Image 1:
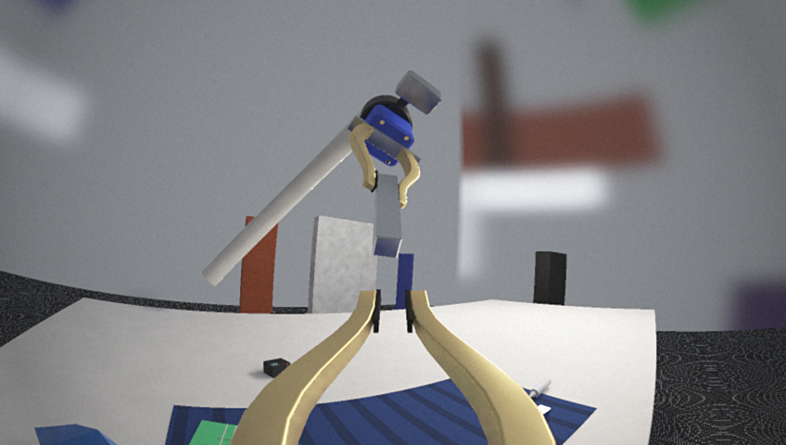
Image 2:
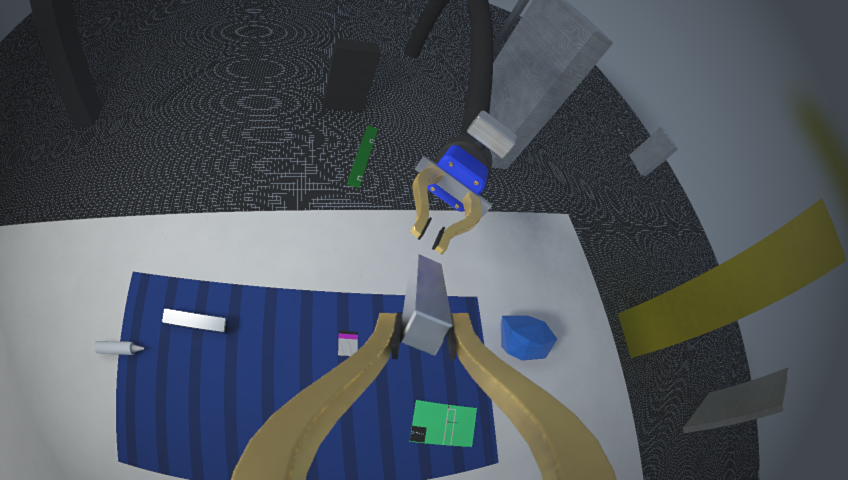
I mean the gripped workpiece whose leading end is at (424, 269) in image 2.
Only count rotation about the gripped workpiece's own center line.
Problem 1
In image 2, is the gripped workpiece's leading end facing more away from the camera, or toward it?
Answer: away
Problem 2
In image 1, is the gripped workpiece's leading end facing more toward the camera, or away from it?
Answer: toward
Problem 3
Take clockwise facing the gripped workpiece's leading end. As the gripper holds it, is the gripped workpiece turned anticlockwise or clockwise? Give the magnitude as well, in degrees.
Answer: anticlockwise, 25 deg
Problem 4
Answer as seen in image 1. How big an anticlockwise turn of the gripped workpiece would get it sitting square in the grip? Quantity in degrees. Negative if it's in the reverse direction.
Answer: -25
